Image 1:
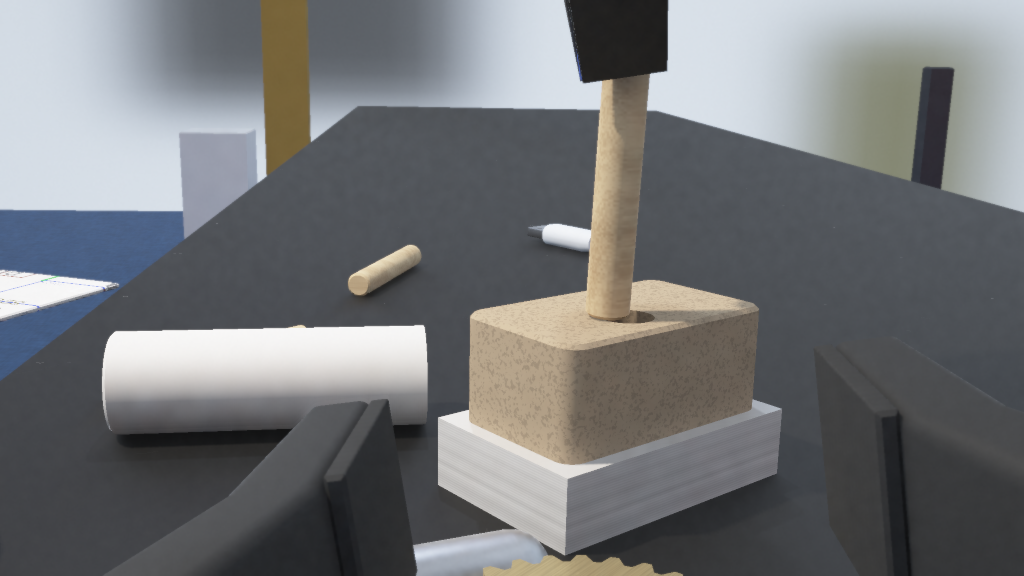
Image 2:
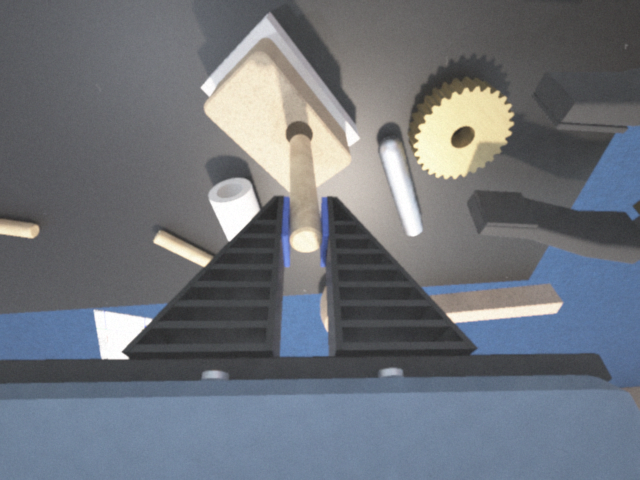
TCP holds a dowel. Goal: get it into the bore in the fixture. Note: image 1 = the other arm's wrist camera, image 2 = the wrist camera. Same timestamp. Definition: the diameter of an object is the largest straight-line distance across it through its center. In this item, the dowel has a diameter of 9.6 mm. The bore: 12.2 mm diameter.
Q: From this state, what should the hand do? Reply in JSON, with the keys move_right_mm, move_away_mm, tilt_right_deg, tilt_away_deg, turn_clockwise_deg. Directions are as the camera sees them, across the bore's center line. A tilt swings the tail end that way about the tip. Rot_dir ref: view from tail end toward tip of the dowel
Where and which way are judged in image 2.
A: {"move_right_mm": -0.6, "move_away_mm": -4.3, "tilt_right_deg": -3, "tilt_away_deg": 2, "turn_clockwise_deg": 0}

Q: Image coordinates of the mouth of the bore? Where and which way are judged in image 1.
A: (626, 316)

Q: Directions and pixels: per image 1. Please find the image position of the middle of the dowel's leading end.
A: (607, 314)

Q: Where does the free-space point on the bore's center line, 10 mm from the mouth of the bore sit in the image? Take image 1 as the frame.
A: (628, 271)

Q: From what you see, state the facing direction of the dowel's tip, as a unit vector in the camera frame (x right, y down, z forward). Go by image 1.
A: [-0.05, 0.96, 0.27]

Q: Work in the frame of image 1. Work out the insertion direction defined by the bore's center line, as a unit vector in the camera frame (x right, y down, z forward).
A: [-0.02, 0.97, 0.22]

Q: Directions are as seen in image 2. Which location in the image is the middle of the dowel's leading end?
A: (300, 144)

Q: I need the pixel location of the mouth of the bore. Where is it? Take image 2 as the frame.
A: (299, 134)

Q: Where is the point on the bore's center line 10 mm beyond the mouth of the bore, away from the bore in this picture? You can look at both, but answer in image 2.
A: (298, 145)

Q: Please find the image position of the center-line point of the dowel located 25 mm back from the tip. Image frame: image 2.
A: (302, 172)

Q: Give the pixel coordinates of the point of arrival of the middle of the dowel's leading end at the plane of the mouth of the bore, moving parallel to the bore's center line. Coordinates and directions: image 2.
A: (300, 143)

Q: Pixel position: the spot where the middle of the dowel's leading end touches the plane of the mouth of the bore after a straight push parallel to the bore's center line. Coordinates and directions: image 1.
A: (607, 316)

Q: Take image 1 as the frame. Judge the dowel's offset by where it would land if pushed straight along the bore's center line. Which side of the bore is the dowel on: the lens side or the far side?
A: the lens side
